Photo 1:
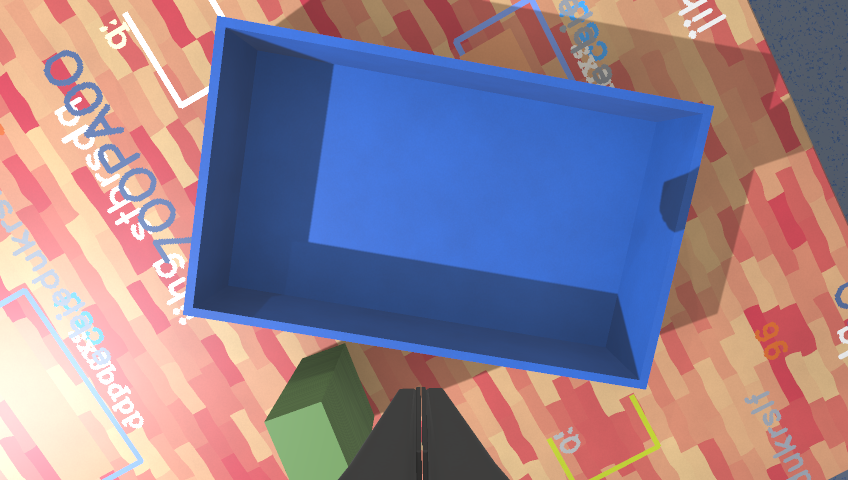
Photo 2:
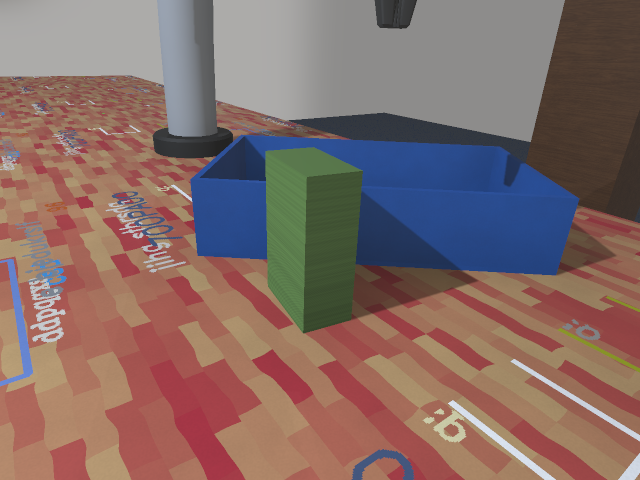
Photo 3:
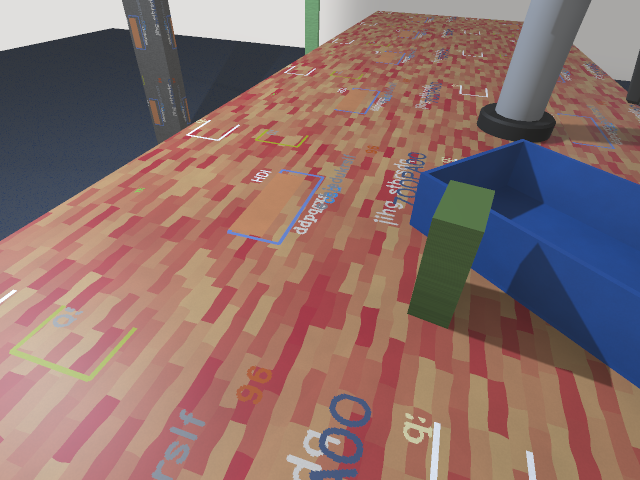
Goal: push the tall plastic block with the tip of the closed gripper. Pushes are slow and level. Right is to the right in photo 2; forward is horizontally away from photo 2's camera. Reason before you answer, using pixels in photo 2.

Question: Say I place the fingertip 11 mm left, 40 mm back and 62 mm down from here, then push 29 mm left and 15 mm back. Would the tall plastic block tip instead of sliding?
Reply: Center of mass: (308, 236)
Path: (368, 171) to (305, 178)
The push is 65 mm up, and the edge of the base is 13 mm past the center of mass.
Tipping takes table friction over about 0.2, and most tables have more.
Answer: Yes.
